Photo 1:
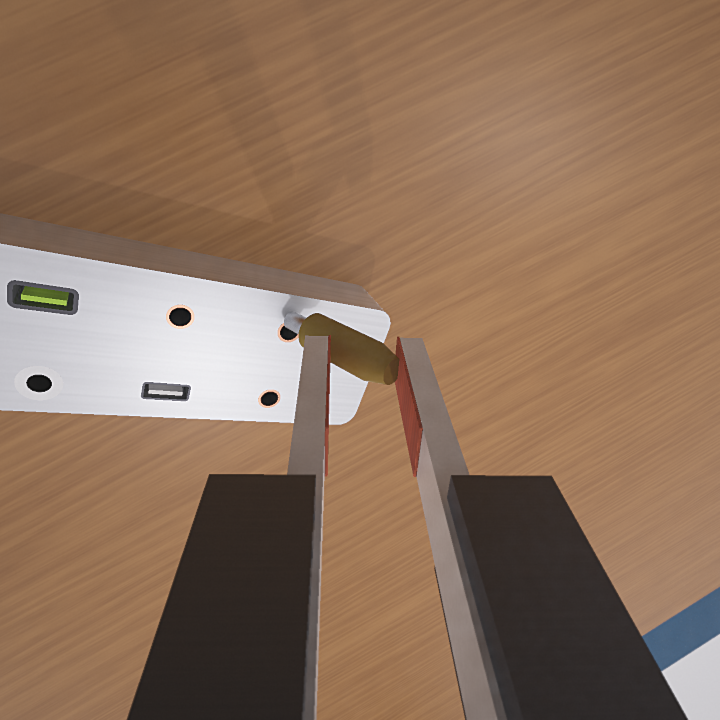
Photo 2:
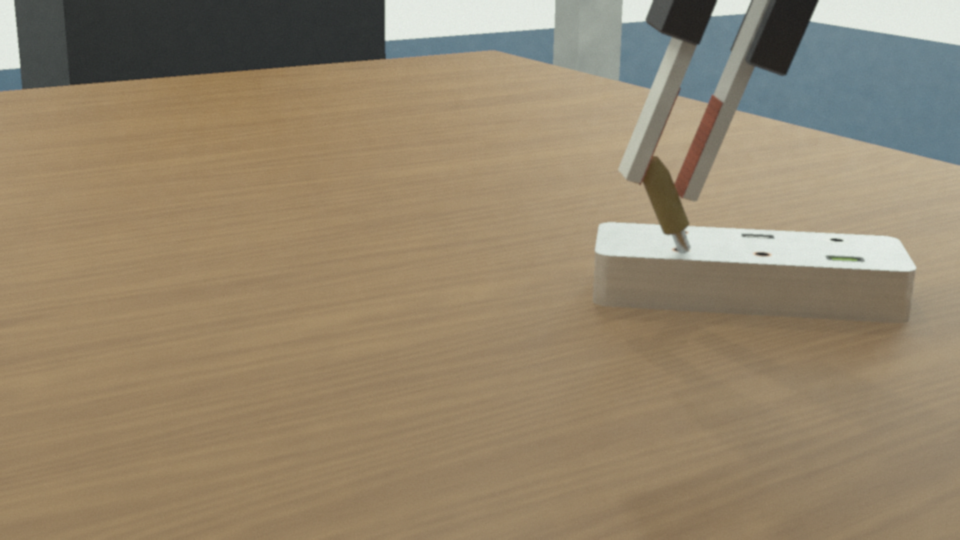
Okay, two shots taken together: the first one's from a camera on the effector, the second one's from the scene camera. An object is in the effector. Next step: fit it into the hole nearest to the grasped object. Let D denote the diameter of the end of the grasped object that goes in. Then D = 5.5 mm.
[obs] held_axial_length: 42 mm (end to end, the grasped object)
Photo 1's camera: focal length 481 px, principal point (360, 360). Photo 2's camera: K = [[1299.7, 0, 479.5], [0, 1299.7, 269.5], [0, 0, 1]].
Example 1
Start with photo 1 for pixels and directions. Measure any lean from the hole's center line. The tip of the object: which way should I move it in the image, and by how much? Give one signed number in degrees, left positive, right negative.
-24°
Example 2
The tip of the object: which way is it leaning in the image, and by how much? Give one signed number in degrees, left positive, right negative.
24°
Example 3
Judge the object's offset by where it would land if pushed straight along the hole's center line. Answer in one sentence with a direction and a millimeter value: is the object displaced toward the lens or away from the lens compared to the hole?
It is displaced 4.7 mm toward the lens.
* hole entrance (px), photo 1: (289, 331)
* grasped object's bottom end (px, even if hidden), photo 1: (289, 319)
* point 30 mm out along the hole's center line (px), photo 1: (317, 385)
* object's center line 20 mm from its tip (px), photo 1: (334, 342)
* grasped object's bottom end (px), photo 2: (685, 251)
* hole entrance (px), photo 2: (680, 250)
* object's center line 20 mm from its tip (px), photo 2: (668, 208)
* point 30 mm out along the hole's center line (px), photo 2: (685, 177)
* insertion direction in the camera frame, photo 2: [-0.02, 0.95, 0.31]
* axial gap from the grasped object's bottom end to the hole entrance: 1.1 mm
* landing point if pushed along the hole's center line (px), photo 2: (685, 253)
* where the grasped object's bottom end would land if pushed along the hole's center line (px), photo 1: (288, 317)
